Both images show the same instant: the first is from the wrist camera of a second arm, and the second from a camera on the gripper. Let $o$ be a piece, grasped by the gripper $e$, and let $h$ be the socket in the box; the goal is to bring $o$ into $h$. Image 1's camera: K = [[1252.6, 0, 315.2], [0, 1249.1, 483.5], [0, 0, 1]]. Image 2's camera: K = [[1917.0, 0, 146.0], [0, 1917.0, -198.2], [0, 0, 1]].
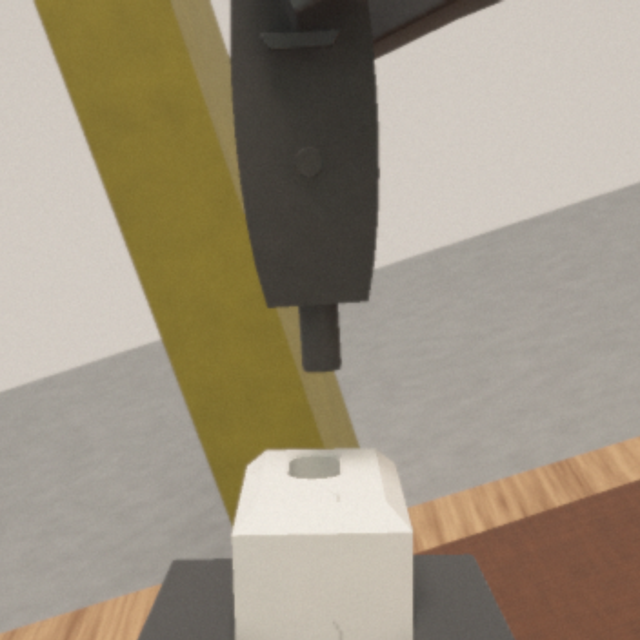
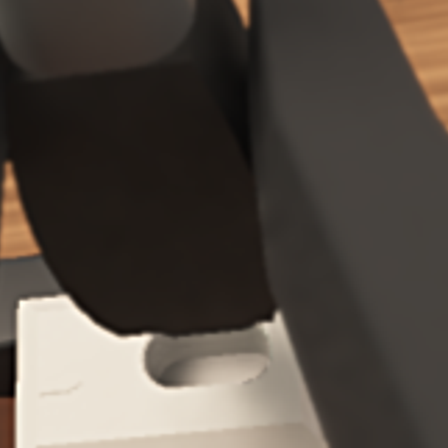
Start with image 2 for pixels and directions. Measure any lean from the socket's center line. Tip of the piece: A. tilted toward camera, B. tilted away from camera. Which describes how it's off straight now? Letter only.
A
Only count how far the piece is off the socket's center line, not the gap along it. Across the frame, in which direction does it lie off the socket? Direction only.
right
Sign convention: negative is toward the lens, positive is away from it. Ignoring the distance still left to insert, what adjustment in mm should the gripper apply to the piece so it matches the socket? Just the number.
1.2
